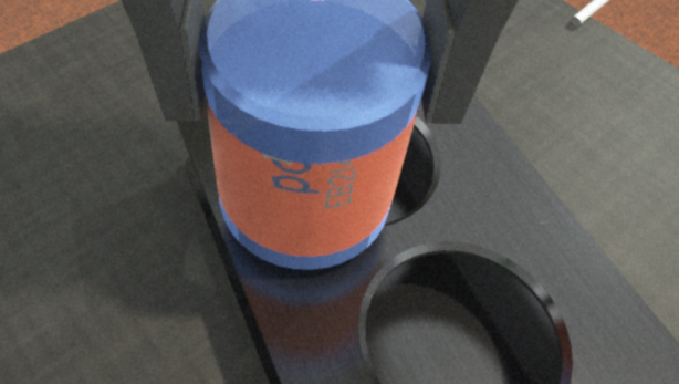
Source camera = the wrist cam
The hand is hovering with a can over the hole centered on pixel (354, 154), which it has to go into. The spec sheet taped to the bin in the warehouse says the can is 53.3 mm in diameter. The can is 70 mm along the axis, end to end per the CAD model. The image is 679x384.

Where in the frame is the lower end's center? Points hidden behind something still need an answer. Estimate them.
[304, 193]
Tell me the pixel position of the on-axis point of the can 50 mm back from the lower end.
[312, 89]
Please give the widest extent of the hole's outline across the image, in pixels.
160 px
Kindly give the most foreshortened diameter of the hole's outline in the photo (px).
126 px
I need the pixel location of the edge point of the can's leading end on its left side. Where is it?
[227, 185]
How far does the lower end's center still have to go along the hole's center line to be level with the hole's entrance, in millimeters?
6.1 mm
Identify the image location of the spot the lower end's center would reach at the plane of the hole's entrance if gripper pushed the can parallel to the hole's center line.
[304, 204]
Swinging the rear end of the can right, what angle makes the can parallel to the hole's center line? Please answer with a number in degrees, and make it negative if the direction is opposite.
-1
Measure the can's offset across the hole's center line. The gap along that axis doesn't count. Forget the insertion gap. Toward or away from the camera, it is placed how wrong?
Too much toward the camera
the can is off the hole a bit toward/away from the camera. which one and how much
toward, 21.9 mm
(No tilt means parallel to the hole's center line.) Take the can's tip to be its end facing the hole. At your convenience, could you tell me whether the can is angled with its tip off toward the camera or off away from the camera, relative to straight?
Away
